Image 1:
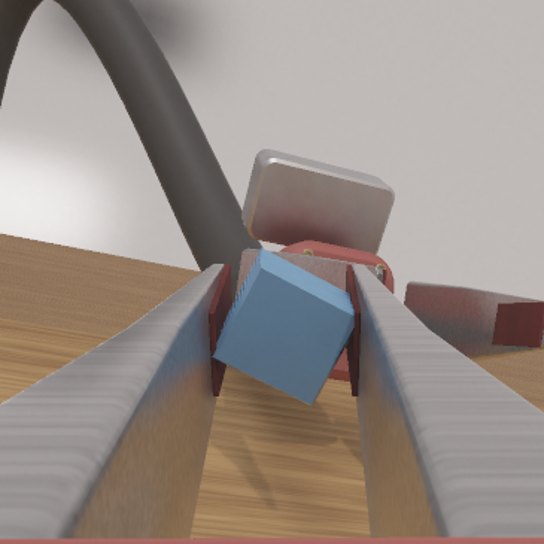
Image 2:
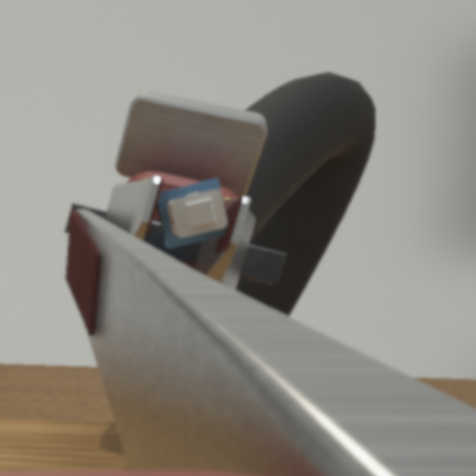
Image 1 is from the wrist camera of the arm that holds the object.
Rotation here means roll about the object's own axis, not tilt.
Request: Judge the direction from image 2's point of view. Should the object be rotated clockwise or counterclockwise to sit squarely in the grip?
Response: Clockwise
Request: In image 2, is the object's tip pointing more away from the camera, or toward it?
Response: Toward
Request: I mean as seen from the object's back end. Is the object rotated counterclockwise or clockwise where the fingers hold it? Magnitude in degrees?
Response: Clockwise, 28°
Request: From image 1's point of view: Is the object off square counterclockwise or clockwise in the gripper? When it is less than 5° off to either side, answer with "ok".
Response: Clockwise
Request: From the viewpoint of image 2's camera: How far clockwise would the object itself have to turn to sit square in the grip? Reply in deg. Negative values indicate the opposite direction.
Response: +28
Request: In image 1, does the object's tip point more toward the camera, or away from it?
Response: Away
